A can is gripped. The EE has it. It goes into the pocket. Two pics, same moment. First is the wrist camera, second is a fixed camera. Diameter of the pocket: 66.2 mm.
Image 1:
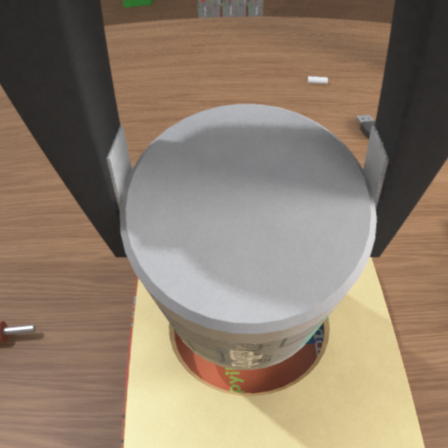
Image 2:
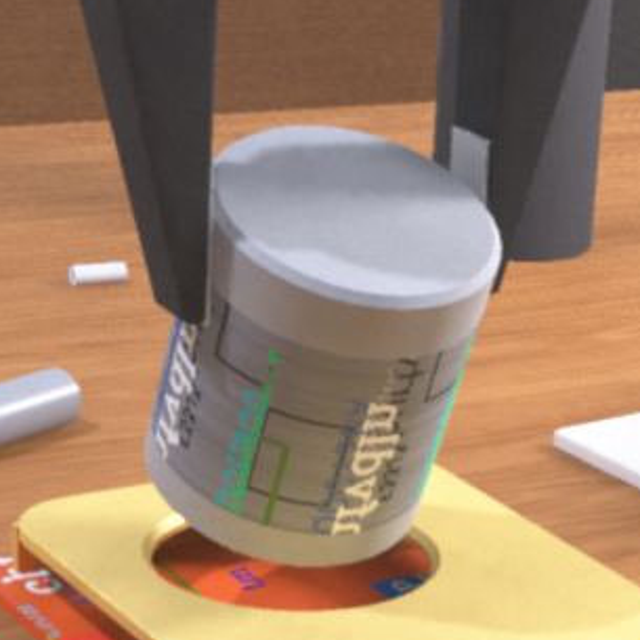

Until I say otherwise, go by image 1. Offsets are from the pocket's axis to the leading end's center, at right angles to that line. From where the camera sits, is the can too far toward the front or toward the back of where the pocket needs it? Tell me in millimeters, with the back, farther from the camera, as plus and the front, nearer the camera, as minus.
+3.7 mm
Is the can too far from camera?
Yes
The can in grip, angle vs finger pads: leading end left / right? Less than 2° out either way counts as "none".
none
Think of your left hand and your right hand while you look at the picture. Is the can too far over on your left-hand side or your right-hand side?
It's too far over on the left-hand side.
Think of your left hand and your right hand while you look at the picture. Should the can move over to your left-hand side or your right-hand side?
It should move over to the right-hand side.
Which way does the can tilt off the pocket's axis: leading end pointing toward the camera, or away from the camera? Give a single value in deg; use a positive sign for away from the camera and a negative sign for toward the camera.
21
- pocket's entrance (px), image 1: [249, 322]
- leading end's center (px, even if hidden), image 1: [245, 290]
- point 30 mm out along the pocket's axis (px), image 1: [249, 278]
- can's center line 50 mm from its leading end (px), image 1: [247, 243]
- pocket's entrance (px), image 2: [292, 551]
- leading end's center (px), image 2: [282, 477]
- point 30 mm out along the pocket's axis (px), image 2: [297, 431]
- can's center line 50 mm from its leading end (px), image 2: [329, 308]
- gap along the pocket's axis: 17.6 mm
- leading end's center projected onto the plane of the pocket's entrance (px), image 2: [279, 546]
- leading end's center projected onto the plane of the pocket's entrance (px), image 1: [245, 315]
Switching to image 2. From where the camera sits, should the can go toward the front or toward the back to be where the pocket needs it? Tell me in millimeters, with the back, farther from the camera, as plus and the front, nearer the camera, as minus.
-2.5 mm
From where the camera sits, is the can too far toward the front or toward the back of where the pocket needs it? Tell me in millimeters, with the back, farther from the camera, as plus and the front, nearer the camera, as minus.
+2.5 mm
